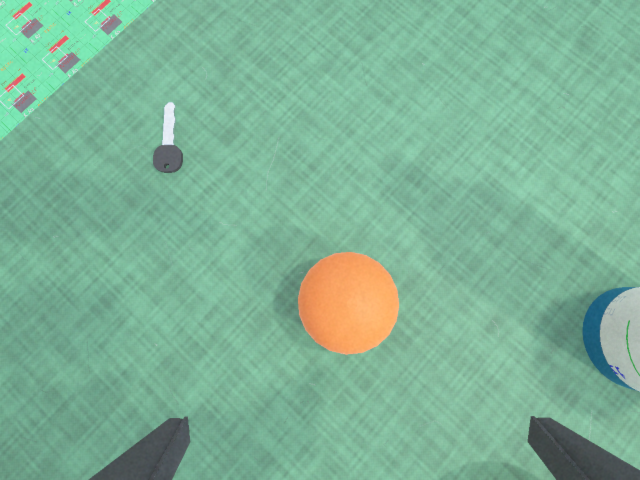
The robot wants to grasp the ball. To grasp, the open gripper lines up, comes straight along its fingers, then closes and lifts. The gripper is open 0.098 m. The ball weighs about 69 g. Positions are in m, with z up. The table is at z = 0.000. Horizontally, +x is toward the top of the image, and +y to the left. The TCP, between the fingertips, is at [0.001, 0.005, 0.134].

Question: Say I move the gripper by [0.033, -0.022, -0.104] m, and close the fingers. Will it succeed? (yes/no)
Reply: yes

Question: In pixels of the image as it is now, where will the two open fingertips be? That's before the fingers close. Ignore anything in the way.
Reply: [294, 302] and [456, 301]

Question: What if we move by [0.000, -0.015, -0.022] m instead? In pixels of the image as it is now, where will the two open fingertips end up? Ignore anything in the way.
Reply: [255, 404] and [534, 403]

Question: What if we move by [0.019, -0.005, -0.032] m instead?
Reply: [236, 344] and [488, 343]

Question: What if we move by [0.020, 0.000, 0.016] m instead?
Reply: [169, 369] and [558, 368]

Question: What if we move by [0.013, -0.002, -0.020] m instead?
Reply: [219, 368] and [498, 367]
